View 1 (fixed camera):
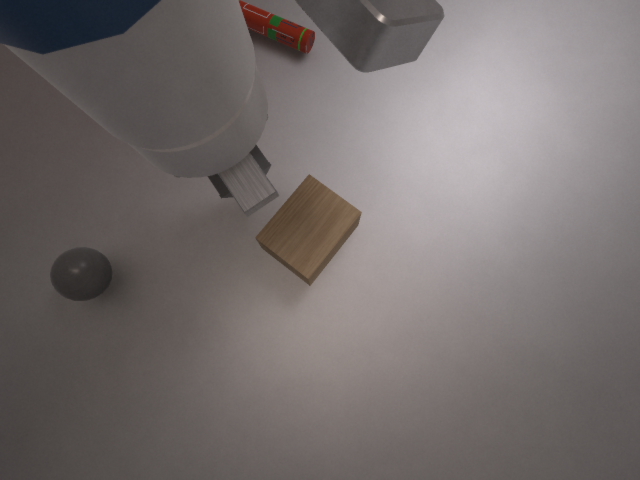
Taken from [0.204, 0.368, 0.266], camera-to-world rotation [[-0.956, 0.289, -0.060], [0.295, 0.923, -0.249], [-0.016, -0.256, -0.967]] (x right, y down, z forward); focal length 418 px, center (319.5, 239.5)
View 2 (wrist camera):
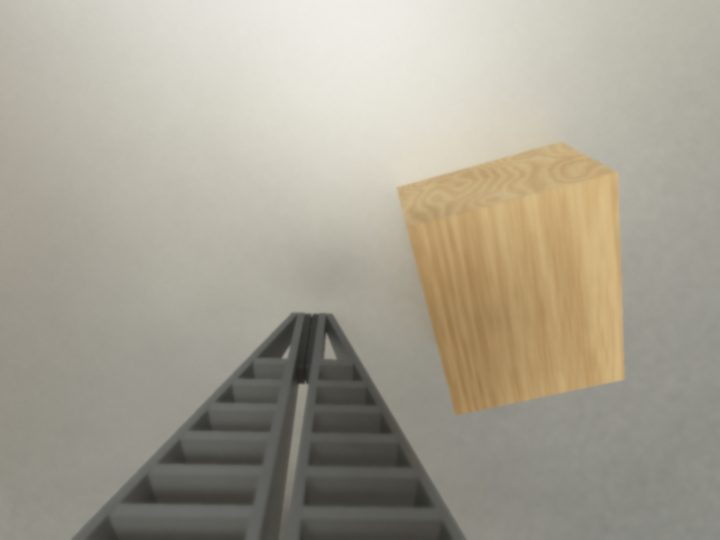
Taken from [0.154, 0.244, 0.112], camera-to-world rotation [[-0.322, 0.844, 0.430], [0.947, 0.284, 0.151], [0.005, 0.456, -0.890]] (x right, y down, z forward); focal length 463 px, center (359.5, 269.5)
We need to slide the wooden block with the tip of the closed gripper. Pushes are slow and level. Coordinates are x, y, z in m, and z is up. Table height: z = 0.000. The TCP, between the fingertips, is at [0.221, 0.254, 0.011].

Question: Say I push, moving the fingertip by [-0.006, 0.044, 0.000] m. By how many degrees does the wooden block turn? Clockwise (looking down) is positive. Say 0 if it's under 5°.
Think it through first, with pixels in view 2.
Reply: The push goes from [312, 321] to [475, 347].
In view 2, it goes mostly right.
The center of mass is at [507, 280]. Projected to the push's height, it's at [503, 274].
The push's line passes below the center of mass.
Pushing right, below the center of mass, turns it counterclockwise.
Answer: -34

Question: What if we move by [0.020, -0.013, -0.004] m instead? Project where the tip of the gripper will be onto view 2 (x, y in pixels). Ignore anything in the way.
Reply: [249, 359]

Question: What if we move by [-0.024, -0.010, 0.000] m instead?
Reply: [298, 230]

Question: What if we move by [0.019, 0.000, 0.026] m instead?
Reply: [279, 451]

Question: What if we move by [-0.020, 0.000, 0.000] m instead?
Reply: [334, 257]
